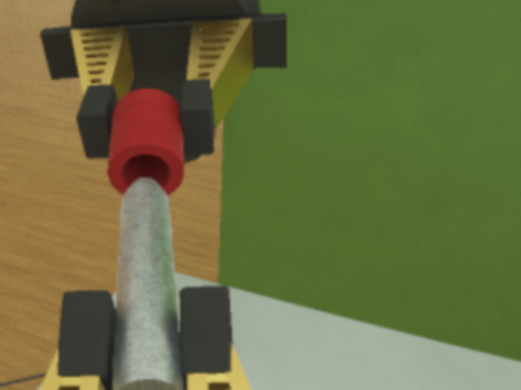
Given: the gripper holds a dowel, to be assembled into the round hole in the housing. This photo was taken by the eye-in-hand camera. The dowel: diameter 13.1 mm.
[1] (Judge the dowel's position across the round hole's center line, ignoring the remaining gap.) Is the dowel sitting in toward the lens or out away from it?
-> in
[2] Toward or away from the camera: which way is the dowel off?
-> Toward the camera
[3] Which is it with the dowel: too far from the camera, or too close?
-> Too close to the camera, 2.6 mm.
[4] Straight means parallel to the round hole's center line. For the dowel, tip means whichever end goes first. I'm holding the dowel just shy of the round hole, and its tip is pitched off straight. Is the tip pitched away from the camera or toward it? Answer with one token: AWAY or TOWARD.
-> AWAY
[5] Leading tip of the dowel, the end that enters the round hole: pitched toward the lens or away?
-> Away
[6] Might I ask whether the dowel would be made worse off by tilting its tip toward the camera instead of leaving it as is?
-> No
